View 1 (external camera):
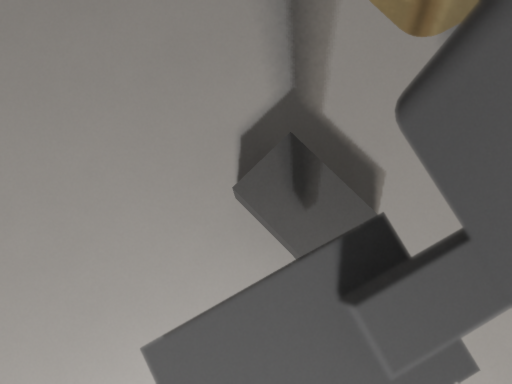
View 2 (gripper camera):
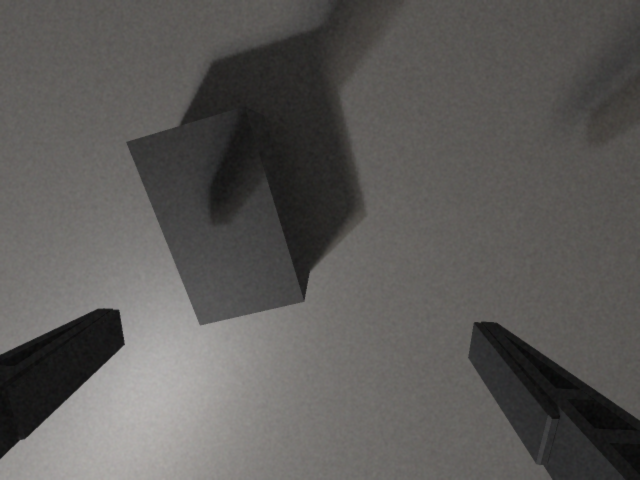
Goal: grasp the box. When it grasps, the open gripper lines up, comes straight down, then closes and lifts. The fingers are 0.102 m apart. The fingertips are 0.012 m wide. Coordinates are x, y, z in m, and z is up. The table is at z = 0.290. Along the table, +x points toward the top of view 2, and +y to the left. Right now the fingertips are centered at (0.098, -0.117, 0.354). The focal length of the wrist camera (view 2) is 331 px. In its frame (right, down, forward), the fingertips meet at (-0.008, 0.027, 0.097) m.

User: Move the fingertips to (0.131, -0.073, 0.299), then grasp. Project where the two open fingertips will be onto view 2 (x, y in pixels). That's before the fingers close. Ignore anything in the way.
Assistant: (87, 191) and (322, 197)

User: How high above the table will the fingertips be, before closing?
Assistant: 0.009 m

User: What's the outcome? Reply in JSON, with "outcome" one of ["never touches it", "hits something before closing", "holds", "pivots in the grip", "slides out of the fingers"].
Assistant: {"outcome": "holds"}

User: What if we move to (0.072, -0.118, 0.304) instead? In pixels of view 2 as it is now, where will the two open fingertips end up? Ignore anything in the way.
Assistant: (199, 322) and (421, 330)

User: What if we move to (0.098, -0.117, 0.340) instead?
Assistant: (148, 305) and (453, 315)
